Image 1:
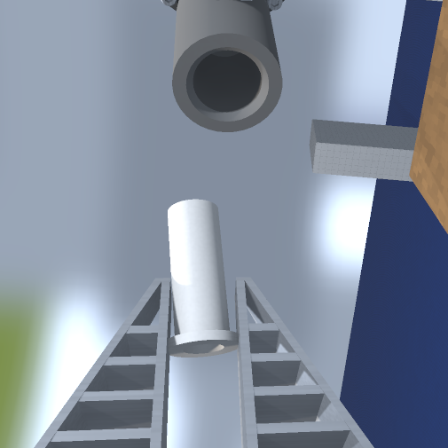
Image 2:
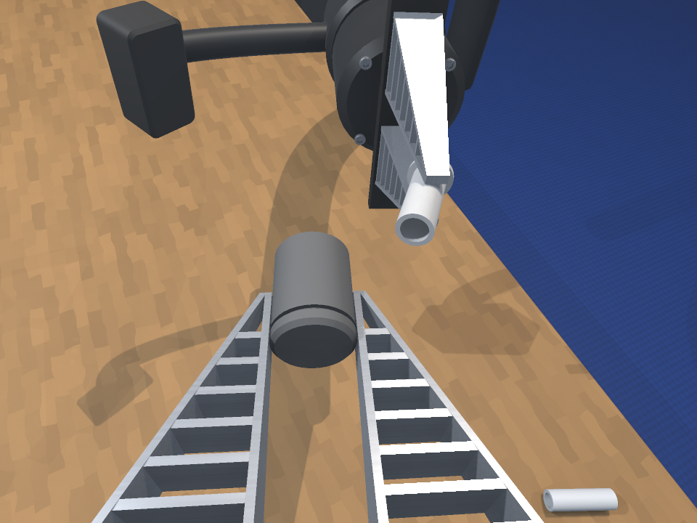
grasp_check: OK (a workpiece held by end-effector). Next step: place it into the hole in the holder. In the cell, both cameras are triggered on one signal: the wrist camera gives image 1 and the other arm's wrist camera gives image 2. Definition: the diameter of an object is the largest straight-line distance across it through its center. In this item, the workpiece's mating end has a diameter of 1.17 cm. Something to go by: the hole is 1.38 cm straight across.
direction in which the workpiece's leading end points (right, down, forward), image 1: [-0.11, -0.92, 0.37]
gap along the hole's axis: 4 mm

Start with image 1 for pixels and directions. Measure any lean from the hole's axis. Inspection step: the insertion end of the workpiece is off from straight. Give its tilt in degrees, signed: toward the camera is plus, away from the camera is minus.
20°

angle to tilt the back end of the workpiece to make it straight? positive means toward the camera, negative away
+20°

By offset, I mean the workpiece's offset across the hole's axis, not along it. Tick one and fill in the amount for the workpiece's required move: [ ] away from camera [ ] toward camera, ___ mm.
Toward camera, 30 mm

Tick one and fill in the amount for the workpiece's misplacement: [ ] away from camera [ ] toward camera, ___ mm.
Away from camera, 30 mm
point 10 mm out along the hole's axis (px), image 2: (312, 235)
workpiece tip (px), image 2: (414, 230)
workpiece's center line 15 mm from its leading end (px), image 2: (422, 202)
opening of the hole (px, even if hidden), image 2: (312, 258)
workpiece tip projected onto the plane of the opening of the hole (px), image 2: (416, 239)
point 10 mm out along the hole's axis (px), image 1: (229, 115)

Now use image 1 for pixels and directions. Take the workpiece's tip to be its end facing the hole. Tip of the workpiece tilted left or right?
Left

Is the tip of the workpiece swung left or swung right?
It's swung left.
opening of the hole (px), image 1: (227, 86)
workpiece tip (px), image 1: (193, 211)
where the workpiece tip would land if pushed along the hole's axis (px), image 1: (193, 199)
